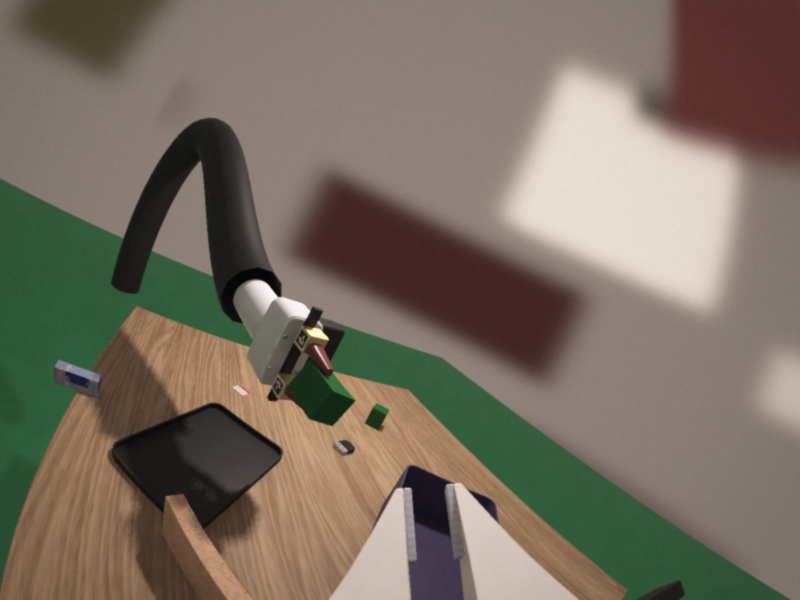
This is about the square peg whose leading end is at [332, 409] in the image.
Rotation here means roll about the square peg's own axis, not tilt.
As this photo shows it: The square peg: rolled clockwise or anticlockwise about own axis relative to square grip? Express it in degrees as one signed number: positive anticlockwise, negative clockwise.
-15
